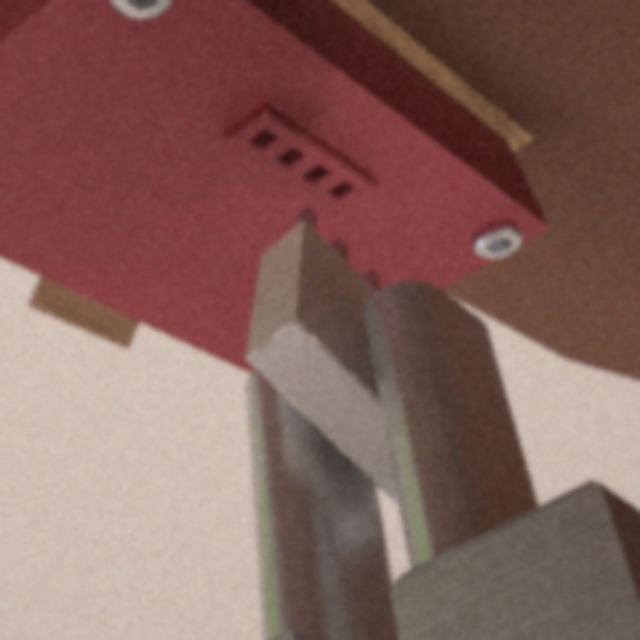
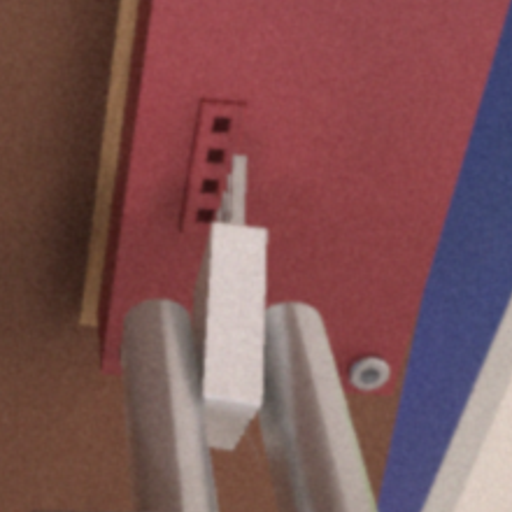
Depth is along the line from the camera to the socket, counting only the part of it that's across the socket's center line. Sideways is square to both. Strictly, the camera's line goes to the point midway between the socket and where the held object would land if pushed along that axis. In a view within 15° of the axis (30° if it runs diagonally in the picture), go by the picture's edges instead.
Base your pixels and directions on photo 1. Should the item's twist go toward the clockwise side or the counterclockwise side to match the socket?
clockwise
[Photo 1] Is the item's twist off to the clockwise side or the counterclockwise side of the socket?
counterclockwise
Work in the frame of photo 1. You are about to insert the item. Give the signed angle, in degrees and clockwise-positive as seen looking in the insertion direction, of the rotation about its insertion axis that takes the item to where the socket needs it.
+3.7°
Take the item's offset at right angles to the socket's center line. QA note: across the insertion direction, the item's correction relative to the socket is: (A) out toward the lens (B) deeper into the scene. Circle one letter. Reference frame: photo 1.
A
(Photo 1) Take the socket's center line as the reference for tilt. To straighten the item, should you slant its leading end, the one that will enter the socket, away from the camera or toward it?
toward
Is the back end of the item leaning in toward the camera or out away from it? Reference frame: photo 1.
toward
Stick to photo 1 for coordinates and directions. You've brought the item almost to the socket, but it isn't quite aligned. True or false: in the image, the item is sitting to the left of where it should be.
False
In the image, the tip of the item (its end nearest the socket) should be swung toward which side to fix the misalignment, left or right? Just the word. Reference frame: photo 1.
left
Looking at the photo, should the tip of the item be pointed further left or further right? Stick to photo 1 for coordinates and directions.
It should be pointed further left.
